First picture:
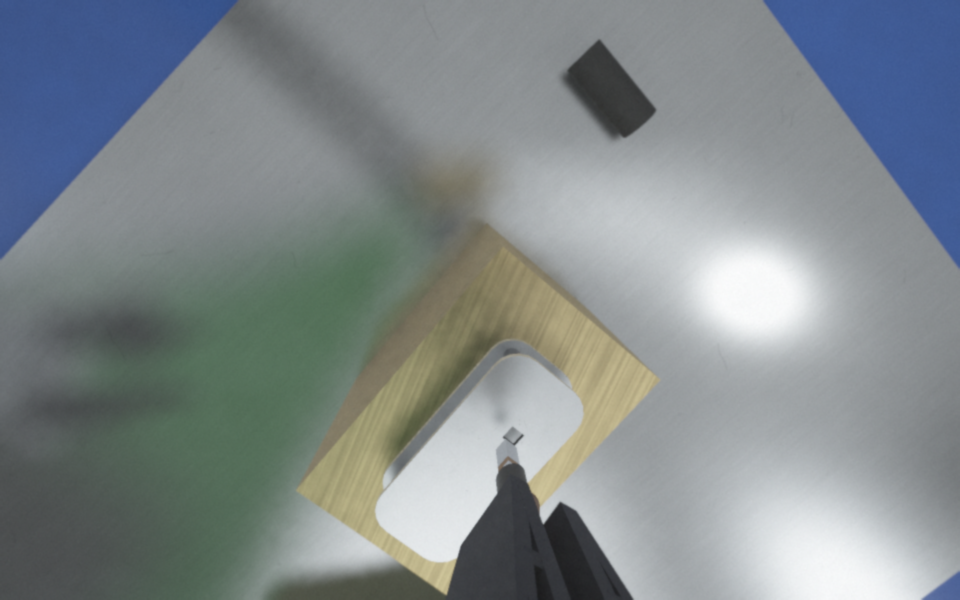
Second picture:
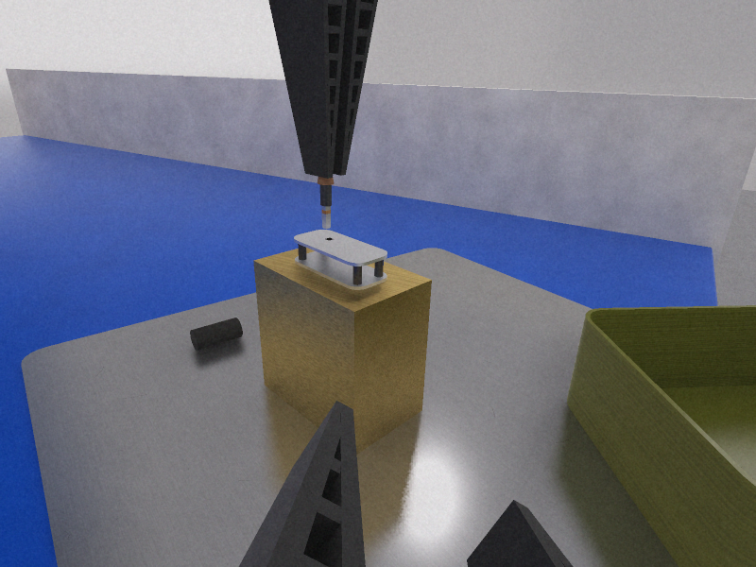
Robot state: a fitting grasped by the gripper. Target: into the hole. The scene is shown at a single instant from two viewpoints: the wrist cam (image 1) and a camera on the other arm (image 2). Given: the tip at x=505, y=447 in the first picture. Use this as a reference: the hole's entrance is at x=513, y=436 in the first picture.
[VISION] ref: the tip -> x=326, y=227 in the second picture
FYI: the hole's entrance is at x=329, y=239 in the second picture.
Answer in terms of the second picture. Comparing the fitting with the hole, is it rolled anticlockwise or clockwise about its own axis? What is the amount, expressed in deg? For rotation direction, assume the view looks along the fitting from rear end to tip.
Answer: 1.2° anticlockwise
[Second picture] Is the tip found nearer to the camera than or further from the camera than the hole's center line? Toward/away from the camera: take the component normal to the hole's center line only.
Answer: nearer
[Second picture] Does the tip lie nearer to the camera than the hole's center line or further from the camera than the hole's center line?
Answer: nearer
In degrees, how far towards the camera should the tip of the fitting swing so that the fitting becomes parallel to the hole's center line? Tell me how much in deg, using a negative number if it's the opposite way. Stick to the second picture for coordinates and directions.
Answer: 0.5
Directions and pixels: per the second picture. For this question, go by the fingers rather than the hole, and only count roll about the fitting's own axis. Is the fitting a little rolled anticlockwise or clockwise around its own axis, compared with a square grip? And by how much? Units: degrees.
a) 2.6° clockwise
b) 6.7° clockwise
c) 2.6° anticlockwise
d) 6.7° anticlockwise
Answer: b
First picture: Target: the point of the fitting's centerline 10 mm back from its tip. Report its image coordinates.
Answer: x=509, y=468
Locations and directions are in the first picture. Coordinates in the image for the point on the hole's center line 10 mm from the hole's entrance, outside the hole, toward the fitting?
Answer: x=517, y=455
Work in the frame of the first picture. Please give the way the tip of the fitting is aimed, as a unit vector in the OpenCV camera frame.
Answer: [-0.03, -0.21, 0.98]
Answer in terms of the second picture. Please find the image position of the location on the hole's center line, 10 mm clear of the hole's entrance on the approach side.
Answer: x=329, y=222
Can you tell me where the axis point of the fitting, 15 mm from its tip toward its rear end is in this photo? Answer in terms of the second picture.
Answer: x=326, y=202
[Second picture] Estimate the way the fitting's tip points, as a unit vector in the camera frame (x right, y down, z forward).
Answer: [-0.02, 0.91, 0.41]
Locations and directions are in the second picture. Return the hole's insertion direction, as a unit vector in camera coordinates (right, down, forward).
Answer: [-0.02, 0.91, 0.41]
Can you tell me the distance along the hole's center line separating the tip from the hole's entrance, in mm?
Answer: 7.7
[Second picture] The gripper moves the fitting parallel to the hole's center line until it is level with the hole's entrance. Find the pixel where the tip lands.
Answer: x=326, y=240
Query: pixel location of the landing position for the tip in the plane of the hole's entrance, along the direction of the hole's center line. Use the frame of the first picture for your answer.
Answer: x=503, y=432
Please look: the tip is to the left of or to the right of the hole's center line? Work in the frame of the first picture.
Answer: left
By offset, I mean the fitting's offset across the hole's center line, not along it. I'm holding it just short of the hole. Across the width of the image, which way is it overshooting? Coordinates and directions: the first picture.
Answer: To the left.
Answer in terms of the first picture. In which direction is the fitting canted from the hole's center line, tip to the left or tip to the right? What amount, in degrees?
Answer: 0.5° right
